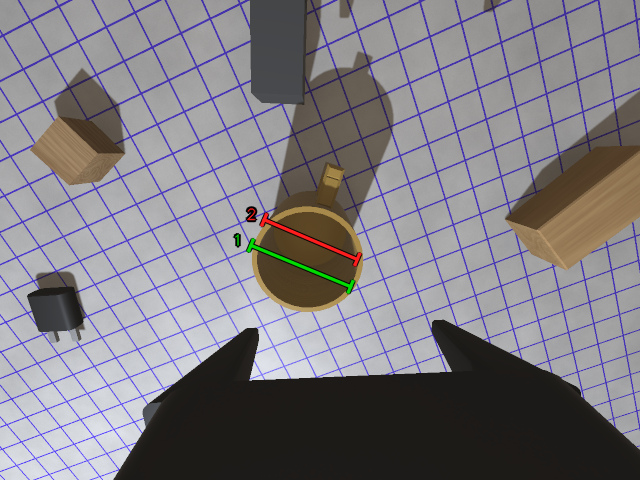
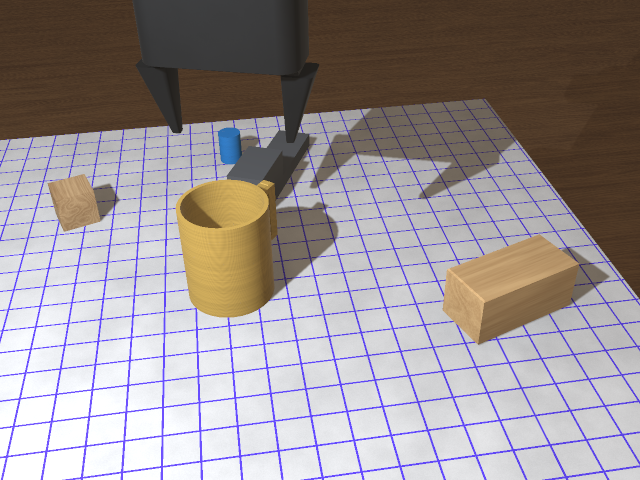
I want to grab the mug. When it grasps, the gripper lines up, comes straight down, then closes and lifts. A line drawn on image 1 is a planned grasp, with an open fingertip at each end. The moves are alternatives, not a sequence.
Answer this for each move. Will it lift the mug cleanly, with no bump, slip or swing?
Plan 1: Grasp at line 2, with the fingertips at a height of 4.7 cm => Yes
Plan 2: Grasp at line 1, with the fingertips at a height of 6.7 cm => Yes
